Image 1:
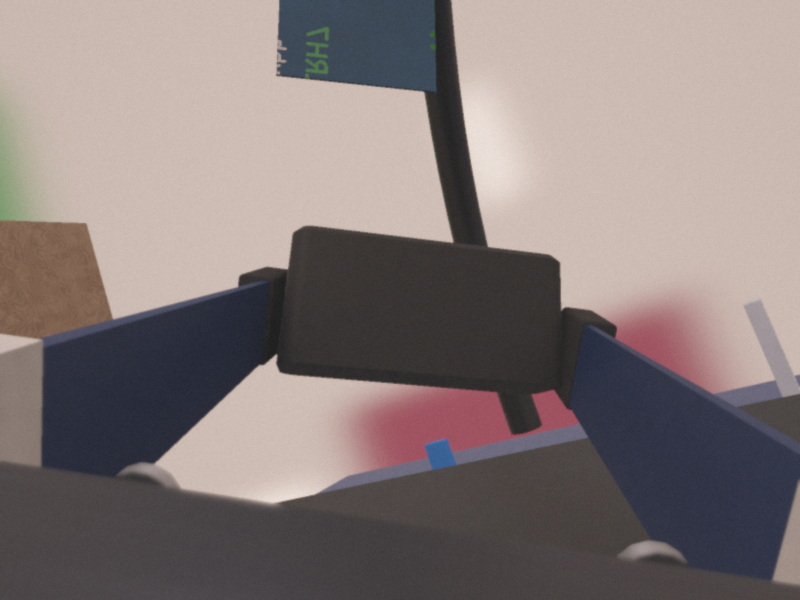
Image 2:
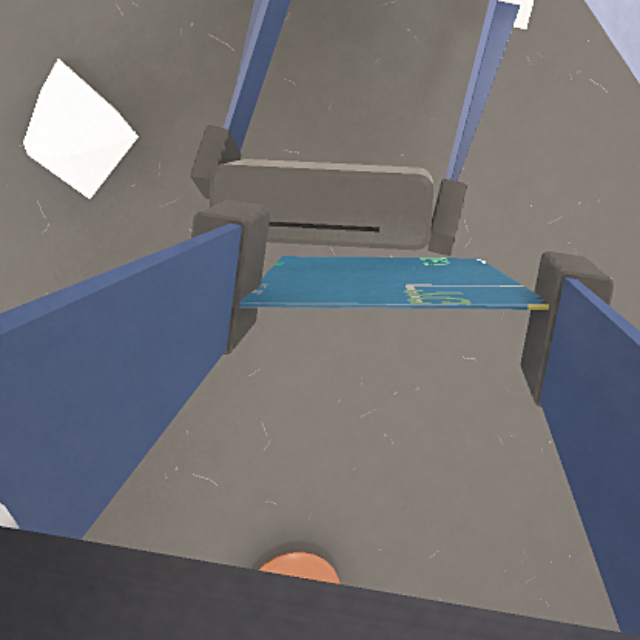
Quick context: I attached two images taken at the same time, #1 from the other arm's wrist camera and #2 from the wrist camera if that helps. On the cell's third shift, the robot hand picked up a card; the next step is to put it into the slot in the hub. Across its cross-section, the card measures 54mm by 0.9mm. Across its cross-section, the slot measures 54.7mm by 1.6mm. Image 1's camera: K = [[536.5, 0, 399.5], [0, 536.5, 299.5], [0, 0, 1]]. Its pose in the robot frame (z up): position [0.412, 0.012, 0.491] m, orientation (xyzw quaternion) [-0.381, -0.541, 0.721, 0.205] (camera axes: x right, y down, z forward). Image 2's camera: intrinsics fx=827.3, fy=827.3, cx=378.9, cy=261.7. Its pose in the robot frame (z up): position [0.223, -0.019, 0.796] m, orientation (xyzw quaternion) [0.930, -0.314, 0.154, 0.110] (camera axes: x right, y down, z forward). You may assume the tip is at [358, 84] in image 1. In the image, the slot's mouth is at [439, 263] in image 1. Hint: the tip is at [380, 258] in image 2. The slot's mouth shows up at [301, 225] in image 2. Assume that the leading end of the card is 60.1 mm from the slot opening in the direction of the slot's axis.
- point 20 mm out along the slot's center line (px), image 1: [442, 205]
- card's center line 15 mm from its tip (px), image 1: [358, 44]
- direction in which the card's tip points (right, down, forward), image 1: [0.01, 0.98, -0.18]
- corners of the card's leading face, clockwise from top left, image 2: [287, 256], [473, 258], [473, 261], [287, 259]
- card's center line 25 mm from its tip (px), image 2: [384, 268]
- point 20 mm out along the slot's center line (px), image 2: [292, 233]
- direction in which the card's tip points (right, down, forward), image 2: [-0.03, -0.10, 0.99]
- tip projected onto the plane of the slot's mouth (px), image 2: [389, 229]
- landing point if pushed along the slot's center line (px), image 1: [341, 251]

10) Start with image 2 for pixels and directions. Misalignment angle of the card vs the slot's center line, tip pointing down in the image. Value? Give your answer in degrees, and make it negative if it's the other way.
4

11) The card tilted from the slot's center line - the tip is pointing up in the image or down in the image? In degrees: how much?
4° down

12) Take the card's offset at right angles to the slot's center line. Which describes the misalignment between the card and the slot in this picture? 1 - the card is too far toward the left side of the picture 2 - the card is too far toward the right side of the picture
2

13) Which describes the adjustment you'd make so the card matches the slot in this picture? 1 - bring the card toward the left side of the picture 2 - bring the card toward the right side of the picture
1

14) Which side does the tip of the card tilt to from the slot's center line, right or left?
left

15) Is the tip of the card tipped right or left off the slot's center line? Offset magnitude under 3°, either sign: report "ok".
left

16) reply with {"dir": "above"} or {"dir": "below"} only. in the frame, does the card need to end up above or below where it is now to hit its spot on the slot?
{"dir": "above"}

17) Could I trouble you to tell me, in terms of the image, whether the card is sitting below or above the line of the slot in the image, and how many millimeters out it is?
Below, 1.0 mm

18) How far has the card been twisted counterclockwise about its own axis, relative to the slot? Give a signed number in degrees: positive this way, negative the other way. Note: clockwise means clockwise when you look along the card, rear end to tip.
2

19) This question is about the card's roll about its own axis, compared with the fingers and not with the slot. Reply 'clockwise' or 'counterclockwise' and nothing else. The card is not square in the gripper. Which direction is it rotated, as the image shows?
counterclockwise

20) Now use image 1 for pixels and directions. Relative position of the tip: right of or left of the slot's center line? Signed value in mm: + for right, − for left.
-30.6
